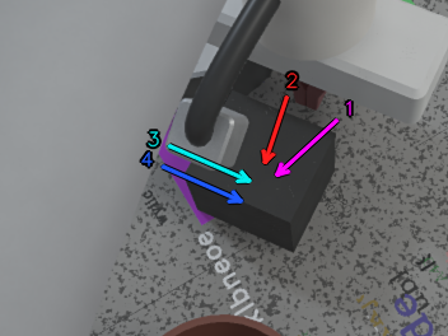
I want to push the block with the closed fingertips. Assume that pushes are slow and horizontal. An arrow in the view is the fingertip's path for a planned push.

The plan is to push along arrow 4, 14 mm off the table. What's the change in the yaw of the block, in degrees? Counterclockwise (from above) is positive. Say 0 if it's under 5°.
20
